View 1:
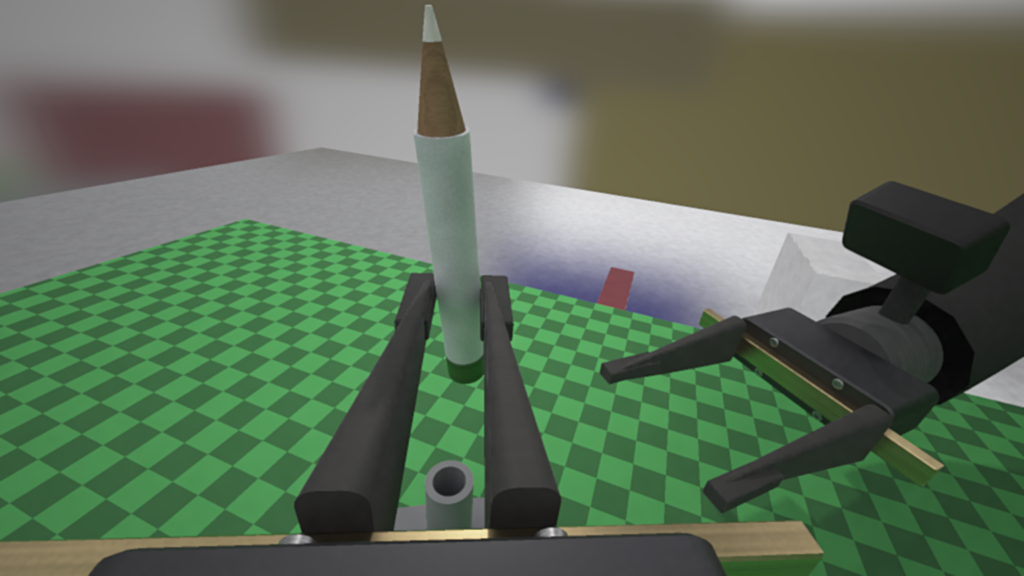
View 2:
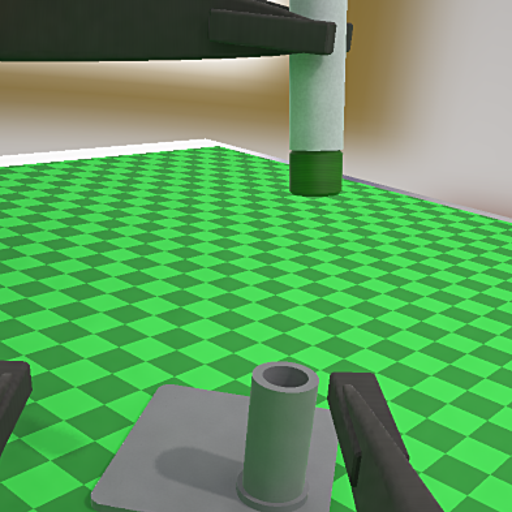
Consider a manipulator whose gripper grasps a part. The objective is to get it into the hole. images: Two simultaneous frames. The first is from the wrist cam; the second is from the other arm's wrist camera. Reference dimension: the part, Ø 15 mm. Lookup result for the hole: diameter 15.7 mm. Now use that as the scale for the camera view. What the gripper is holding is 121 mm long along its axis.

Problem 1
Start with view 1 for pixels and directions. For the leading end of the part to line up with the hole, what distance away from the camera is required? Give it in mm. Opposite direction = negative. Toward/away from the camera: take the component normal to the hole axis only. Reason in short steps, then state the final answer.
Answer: View 1: leading end at (467, 371), hole at (449, 481)
View 2: leading end at (315, 194), hole at (285, 376)
Let g be the gap along the axis, d the offset away from view 1's camera, and s the offset to the right in view 1
s ≈ 7.1 mm
In view 1 it looks 39.6 mm out along the axis: 0.59 g + 0.81 d - 0.02 s = 39.6
In view 2 it looks 52.5 mm out along the axis: 0.89 g - 0.07 d - 0.45 s = 52.5
Solving: g = 62.8 mm, d = 3.3 mm
So: -3.3
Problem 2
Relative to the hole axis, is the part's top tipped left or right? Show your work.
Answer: Leading end at (467, 371)
50 mm back along its center line: (456, 268)
If it were straight, that would be at (469, 258)
The difference has a component of 13.7 px left
At about 2.98 px/mm, that's 13.7 / 2.98 = 4.6 mm
Its top leans asin(4.6 / 50) = 5° that way, so its leading end points right
So: left
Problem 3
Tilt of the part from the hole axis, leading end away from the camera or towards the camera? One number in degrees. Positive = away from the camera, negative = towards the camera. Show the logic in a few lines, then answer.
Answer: Leading end at (467, 371)
50 mm back along its center line: (456, 268)
If it were straight, that would be at (469, 258)
The difference has a component of 8.0 px towards the camera
At about 1.26 px/mm, that's 8.0 / 1.26 = 6.3 mm
Its top leans asin(6.3 / 50) = 7° that way, so its leading end points away from the camera
So: +7
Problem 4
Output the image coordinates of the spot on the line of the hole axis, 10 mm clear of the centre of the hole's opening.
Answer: (449, 466)
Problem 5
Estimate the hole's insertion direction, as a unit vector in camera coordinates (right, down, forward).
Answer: [-0.07, 0.88, 0.47]
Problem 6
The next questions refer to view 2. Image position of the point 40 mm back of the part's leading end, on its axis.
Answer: (317, 37)
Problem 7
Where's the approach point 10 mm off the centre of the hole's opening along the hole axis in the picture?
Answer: (288, 349)
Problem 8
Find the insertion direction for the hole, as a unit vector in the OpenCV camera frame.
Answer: [-0.10, 0.87, 0.48]
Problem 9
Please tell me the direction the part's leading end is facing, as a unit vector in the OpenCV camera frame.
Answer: [0.01, 0.93, 0.37]
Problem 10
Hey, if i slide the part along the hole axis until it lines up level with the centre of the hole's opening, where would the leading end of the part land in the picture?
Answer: (291, 387)
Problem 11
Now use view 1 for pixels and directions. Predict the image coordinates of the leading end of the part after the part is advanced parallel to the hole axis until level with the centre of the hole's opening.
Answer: (464, 473)
